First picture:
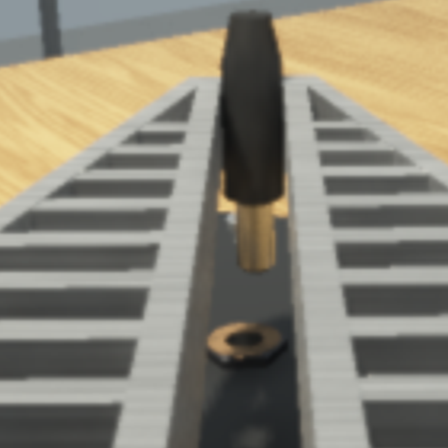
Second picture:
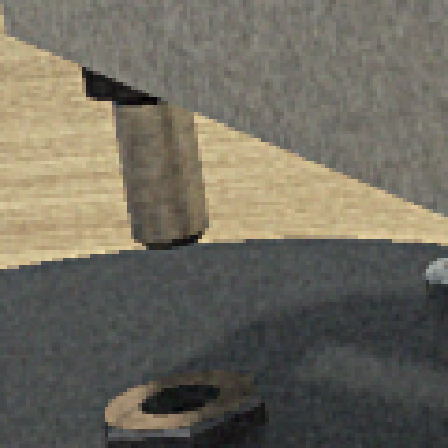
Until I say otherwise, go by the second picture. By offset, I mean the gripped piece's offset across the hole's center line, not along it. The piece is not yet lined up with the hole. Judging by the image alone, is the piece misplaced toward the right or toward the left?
Toward the right
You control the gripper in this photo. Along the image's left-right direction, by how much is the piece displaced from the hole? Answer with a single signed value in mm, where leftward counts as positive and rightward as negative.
-2 mm
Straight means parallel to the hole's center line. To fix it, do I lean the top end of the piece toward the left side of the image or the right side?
Left side
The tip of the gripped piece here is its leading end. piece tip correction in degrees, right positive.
3
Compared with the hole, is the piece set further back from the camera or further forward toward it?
Further back
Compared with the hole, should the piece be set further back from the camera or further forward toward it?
Further forward
